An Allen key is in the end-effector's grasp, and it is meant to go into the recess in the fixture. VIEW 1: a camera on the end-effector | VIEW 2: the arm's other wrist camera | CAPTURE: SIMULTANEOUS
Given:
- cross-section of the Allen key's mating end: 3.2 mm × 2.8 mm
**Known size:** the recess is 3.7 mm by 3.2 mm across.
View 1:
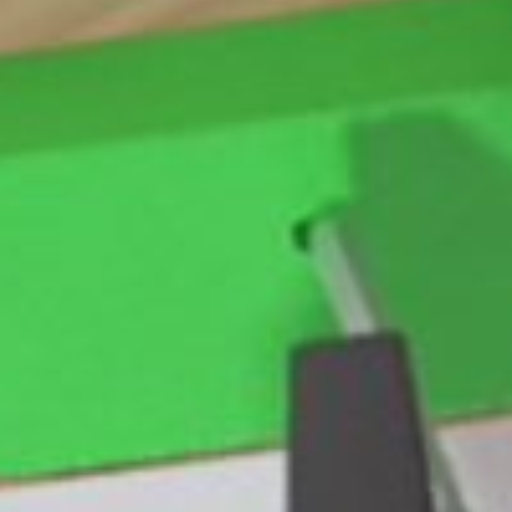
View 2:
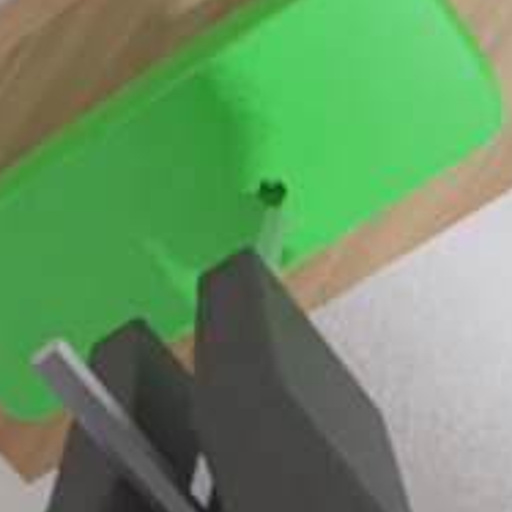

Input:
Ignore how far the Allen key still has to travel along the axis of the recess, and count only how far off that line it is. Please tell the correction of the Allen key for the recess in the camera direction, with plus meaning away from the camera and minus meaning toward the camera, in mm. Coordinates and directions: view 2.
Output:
-1.9 mm

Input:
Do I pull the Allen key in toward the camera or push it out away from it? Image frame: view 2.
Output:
Pull it in toward the camera, 1.9 mm.

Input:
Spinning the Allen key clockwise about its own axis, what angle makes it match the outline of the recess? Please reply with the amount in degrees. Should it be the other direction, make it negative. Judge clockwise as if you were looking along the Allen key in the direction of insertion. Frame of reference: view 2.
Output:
0

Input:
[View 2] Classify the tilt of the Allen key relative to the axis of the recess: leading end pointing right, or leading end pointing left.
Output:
Right

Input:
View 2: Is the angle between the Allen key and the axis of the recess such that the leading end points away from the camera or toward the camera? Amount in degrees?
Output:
Toward, 3°

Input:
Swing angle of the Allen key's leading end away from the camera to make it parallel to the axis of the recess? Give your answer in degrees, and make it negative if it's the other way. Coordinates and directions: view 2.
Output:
3
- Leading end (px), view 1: [330, 235]
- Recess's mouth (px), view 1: [317, 233]
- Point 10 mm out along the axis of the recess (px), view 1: [333, 323]
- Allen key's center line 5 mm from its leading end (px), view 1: [348, 279]
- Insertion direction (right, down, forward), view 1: [-0.04, -0.49, 0.87]
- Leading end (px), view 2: [275, 218]
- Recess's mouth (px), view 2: [272, 192]
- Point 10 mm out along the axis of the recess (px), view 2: [270, 227]
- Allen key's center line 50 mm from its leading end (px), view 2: [208, 483]
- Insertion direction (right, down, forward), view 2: [0.04, -0.46, 0.89]
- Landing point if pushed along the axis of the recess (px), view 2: [276, 208]
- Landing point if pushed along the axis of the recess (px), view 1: [325, 209]

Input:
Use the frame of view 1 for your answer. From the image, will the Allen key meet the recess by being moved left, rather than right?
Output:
Yes
